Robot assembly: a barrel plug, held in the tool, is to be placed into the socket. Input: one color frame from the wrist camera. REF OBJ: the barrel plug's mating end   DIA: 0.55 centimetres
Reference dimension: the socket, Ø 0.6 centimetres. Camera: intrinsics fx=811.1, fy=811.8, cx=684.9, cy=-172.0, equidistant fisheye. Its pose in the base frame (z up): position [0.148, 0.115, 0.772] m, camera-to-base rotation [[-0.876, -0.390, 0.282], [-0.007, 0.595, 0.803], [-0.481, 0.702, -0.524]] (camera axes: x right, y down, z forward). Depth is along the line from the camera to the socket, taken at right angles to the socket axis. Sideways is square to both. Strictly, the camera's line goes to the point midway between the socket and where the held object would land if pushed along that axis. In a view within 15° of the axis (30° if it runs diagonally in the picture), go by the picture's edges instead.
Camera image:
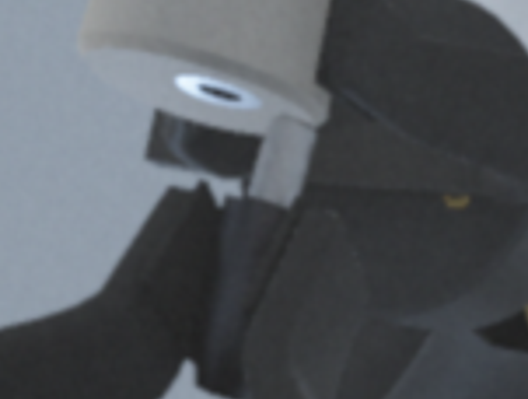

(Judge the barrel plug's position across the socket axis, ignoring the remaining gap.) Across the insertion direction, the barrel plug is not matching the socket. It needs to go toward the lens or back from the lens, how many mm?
Back from the lens, 9 mm.
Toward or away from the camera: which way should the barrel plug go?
Away from the camera
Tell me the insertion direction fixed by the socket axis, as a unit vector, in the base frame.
[0.49, 0.00, -0.87]
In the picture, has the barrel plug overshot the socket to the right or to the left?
It has overshot to the right.
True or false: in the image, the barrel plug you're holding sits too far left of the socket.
False
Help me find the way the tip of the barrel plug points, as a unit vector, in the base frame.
[0.39, 0.05, -0.92]
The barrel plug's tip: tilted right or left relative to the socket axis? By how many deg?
Right, 7°
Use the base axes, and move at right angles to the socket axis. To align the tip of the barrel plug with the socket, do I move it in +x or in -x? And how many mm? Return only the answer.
+x, 11 mm
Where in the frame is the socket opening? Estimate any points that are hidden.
(219, 92)
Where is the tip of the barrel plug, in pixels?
(295, 120)
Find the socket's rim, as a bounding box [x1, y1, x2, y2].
[196, 84, 242, 101]
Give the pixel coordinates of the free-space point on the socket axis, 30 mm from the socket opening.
(180, 334)
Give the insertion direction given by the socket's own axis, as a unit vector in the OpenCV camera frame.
[-0.01, -0.80, 0.60]
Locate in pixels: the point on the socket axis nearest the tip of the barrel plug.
(214, 115)
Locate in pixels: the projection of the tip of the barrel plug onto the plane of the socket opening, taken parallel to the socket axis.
(299, 96)
